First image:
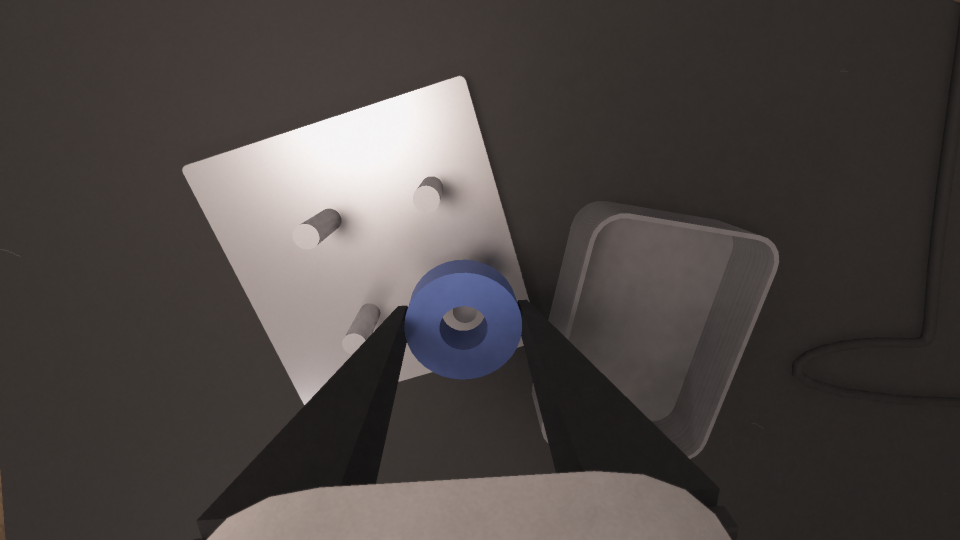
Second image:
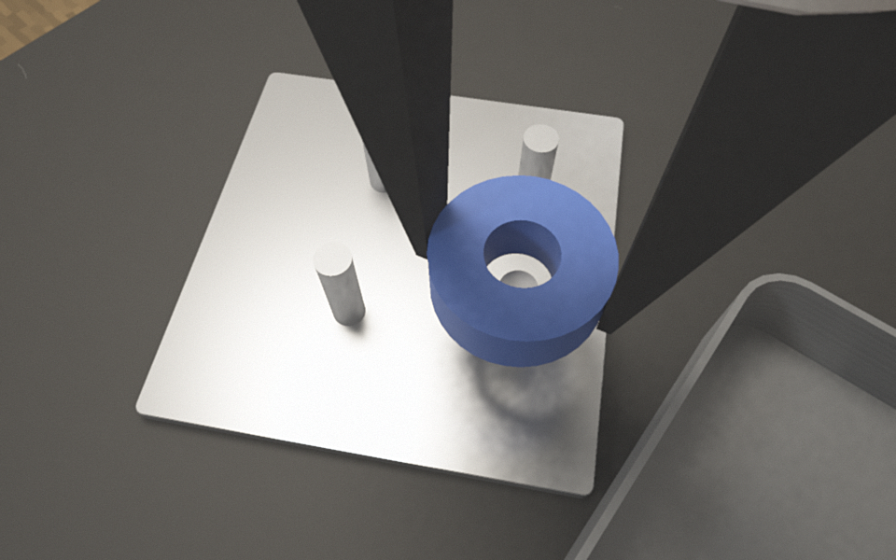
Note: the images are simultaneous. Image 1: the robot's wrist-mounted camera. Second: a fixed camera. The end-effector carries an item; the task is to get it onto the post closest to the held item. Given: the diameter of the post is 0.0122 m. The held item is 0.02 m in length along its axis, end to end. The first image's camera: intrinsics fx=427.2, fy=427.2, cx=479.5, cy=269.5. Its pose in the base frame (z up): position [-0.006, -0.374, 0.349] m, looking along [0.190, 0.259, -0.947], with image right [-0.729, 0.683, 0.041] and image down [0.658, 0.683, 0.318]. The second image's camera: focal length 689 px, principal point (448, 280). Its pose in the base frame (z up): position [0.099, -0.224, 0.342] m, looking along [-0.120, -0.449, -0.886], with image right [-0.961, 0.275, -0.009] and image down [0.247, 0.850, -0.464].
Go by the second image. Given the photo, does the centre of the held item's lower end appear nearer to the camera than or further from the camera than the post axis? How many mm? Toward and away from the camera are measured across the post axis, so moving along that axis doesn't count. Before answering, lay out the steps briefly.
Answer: The second image: leading end at (516, 284), post at (518, 287)
The first image: leading end at (463, 310), post at (465, 311)
Let g be the gap along the axis, d the offset away from the second image's camera, and s the offset to the right in the second image
s ≈ -0.6 mm
In the second image it looks 0.8 mm out along the axis: 0.46 g + 0.89 d = 0.8
In the first image it looks -0.5 mm out along the axis: 0.41 g - 0.88 d - 0.24 s = -0.5
Solving: g = 0.2 mm, d = 0.8 mm
=> Further, 0.8 mm
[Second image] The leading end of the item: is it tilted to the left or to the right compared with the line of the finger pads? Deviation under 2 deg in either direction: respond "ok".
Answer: ok
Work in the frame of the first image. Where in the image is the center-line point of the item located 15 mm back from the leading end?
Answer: (463, 324)
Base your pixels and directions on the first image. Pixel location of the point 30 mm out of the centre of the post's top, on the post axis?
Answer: (465, 340)
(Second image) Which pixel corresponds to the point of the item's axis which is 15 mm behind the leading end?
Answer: (521, 260)
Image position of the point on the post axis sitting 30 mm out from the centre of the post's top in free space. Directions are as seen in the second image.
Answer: (527, 236)
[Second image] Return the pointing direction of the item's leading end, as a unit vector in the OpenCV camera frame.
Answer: [0.01, 0.46, 0.89]
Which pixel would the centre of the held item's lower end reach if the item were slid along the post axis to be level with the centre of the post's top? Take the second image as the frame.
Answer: (516, 285)
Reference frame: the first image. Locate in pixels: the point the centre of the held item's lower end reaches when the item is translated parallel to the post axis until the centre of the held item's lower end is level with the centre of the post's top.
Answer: (463, 310)
